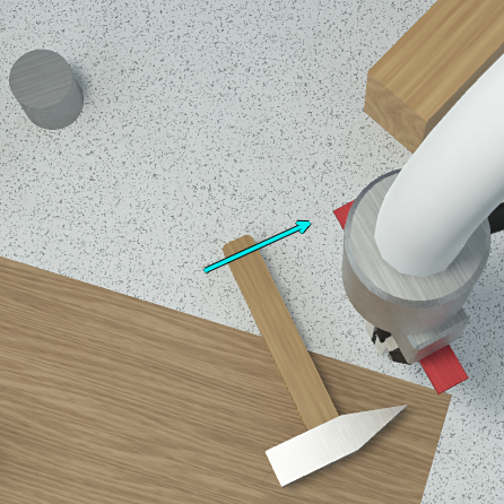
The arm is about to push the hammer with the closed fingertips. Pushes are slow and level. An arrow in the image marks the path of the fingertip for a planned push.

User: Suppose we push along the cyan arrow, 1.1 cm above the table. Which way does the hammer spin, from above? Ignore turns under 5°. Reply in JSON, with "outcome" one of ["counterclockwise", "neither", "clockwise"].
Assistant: {"outcome": "clockwise"}
